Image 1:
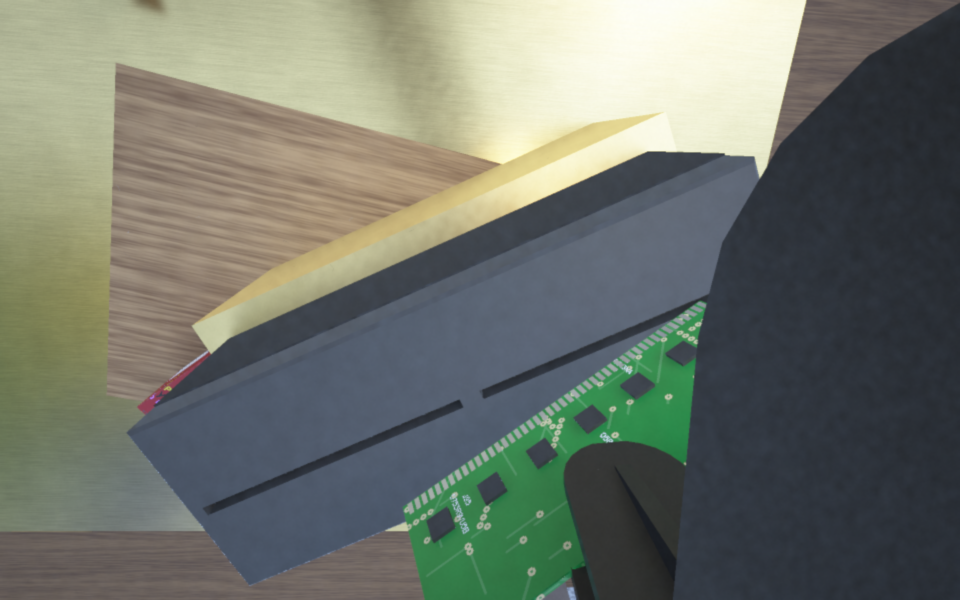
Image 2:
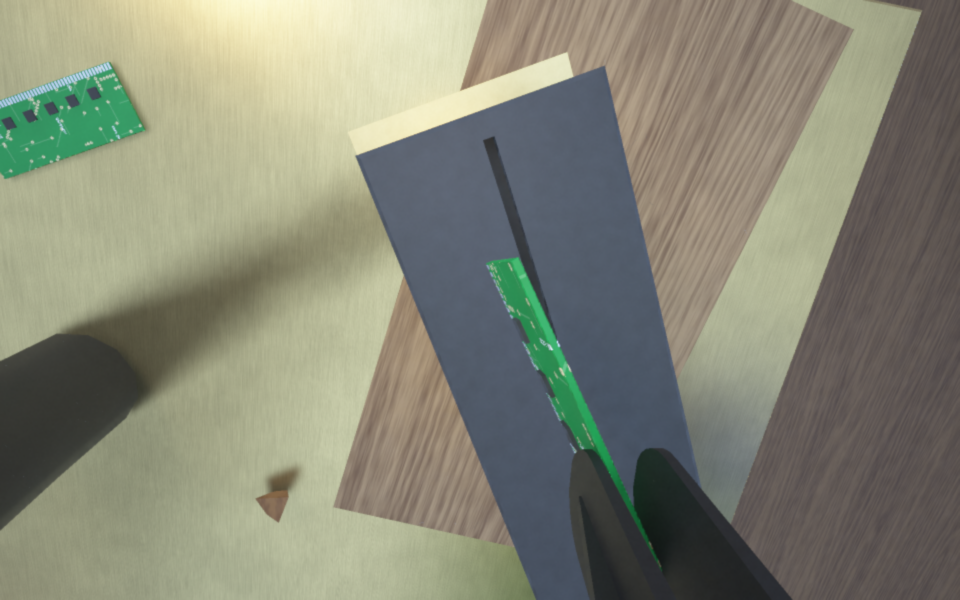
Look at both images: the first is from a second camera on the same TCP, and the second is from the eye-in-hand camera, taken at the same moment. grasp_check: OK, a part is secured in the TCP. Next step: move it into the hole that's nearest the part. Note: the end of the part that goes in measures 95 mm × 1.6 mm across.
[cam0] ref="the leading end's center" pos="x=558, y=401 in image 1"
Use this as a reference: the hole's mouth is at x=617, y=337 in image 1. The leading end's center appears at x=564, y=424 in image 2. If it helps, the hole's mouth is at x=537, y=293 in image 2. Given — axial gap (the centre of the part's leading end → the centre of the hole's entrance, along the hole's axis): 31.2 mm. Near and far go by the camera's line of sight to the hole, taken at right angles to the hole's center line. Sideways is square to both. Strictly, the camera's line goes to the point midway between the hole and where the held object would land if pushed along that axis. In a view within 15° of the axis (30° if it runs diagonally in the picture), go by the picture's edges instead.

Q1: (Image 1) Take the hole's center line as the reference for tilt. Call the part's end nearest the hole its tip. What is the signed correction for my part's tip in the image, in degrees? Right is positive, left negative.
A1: 14.2°
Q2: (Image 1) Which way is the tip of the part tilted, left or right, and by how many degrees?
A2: Left, 14.2 degrees
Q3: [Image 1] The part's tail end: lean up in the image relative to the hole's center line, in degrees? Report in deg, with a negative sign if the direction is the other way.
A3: -0.4
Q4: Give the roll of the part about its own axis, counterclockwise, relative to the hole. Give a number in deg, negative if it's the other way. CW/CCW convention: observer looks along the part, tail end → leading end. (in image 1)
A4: 5.4
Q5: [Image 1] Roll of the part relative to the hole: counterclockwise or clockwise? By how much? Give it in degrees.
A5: counterclockwise, 5.4°
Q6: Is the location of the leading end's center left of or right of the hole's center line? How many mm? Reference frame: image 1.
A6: left, 26.4 mm
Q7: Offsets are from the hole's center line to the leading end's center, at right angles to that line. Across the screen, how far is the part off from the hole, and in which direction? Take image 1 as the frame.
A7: 26.4 mm to the left
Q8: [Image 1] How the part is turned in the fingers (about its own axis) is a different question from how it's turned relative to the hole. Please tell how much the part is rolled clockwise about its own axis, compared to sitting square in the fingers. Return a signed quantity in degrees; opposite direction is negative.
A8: -26.0
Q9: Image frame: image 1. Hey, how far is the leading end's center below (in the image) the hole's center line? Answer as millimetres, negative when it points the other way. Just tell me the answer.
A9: 4.5
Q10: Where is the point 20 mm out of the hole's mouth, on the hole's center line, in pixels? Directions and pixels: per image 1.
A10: x=641, y=364
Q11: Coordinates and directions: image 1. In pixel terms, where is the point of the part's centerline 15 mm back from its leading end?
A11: x=587, y=433
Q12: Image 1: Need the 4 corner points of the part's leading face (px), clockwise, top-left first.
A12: x=410, y=500, x=692, y=305, x=694, y=309, x=413, y=504
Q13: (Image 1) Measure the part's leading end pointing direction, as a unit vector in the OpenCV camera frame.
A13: [-0.31, -0.30, 0.90]
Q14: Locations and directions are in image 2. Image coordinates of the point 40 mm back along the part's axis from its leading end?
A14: x=622, y=494
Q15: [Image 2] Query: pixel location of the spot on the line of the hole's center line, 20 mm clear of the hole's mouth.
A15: x=551, y=315
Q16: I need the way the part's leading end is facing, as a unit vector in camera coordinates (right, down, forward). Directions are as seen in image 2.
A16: [-0.09, -0.07, 0.99]
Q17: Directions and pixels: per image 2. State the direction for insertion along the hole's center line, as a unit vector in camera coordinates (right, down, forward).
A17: [-0.07, -0.31, 0.95]
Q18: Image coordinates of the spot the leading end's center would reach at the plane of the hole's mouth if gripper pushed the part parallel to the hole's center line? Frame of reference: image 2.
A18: x=541, y=371
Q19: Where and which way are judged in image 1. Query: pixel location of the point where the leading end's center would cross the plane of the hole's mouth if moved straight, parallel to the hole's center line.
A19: x=536, y=352
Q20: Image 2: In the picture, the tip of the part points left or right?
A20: left
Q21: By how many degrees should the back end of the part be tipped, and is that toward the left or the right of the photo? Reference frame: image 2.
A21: 7.7°, toward the left.
